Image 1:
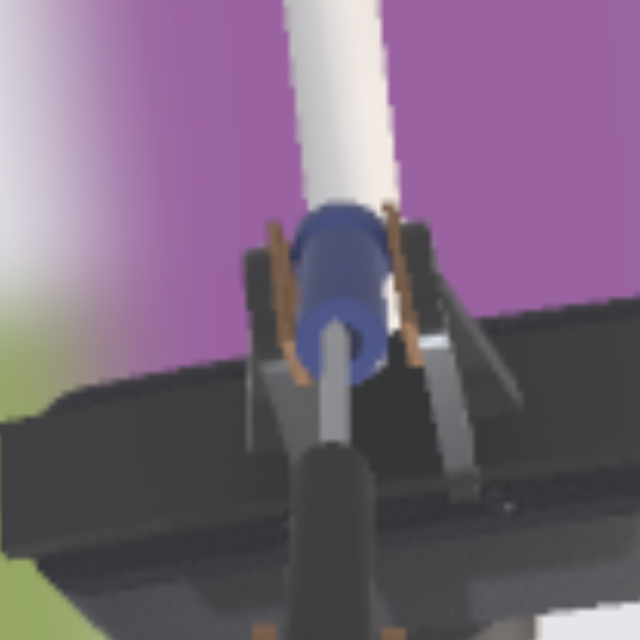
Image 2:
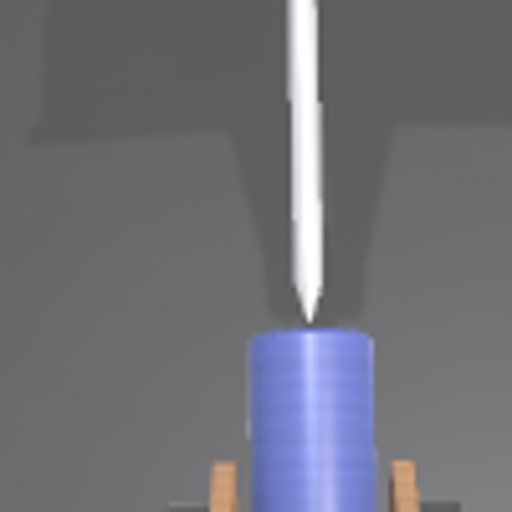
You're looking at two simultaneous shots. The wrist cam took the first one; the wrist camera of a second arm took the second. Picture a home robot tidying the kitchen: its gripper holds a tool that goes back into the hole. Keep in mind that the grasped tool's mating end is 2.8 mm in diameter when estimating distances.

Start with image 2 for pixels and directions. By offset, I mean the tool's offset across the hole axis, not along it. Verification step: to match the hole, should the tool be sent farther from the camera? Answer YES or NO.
NO
